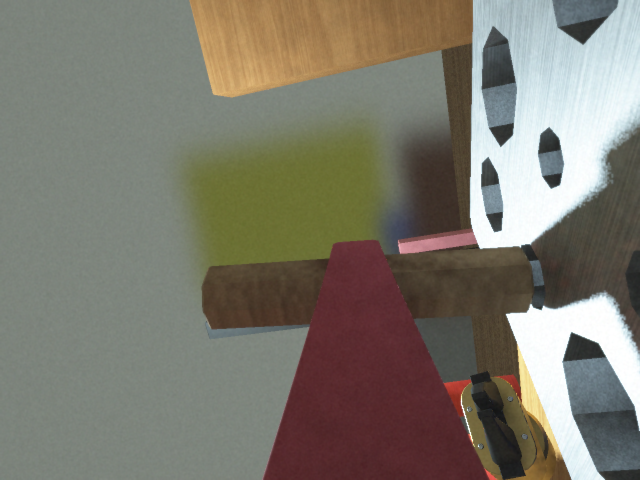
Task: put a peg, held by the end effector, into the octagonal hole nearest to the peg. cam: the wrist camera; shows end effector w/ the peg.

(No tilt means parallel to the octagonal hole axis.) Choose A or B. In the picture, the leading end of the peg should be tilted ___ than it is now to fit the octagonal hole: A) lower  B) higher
B
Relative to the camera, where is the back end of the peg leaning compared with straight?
Toward the camera
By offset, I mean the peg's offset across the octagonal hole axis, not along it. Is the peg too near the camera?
Yes
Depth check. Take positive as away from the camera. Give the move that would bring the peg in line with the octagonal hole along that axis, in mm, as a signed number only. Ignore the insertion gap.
+5.5
